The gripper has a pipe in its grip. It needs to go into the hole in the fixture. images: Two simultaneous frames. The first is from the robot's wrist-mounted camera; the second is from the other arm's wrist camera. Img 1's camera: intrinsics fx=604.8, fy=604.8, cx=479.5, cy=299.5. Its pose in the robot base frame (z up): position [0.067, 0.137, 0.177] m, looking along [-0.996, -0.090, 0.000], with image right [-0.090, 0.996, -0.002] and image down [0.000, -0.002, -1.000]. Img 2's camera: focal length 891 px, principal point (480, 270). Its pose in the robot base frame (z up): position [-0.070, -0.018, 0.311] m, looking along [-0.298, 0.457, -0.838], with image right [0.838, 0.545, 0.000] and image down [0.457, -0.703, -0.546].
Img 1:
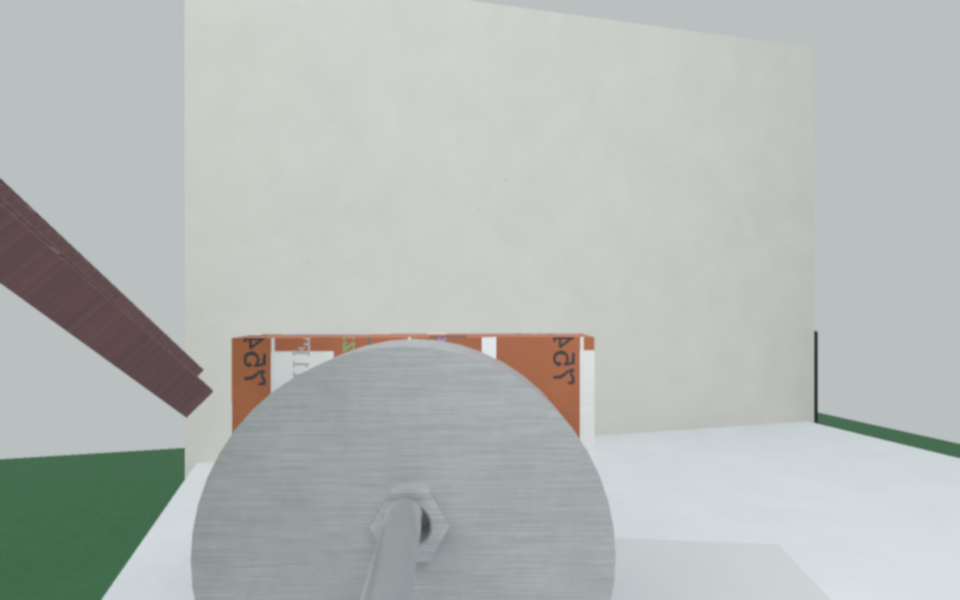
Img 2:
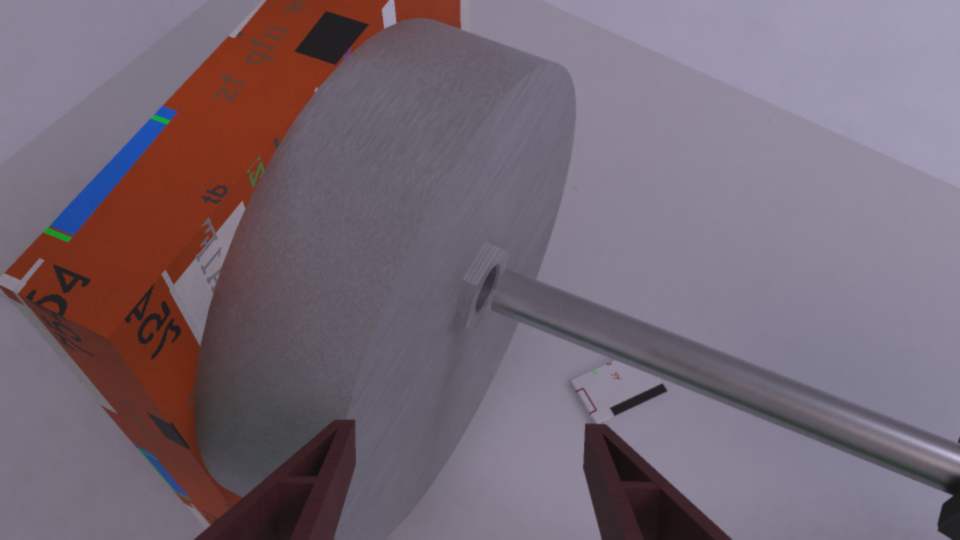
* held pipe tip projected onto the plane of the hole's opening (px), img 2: (485, 283)
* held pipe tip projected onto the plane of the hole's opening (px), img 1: (405, 512)
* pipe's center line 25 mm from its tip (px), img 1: (397, 546)
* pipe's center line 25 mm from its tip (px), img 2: (585, 323)
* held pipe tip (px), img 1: (404, 516)
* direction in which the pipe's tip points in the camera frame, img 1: [-0.05, 0.00, 1.00]
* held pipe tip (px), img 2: (500, 289)
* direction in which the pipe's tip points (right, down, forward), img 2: [-0.91, -0.35, 0.23]

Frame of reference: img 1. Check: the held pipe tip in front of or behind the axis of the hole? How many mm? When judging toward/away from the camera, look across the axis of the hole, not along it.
5 mm in front

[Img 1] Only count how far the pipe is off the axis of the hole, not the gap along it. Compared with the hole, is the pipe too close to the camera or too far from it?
Too close

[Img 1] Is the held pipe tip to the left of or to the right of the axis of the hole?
left
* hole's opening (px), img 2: (487, 289)
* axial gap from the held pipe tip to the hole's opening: 4 mm

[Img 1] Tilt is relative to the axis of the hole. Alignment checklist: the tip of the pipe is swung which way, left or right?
left

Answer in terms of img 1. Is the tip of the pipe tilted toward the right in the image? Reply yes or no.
no
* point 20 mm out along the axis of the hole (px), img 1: (403, 550)
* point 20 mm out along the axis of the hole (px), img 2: (552, 317)
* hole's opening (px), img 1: (409, 527)

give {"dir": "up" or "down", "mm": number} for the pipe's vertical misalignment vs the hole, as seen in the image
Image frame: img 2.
{"dir": "up", "mm": 1}

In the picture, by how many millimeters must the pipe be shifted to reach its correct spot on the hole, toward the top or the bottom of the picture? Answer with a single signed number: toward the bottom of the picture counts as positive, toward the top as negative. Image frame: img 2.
+1 mm
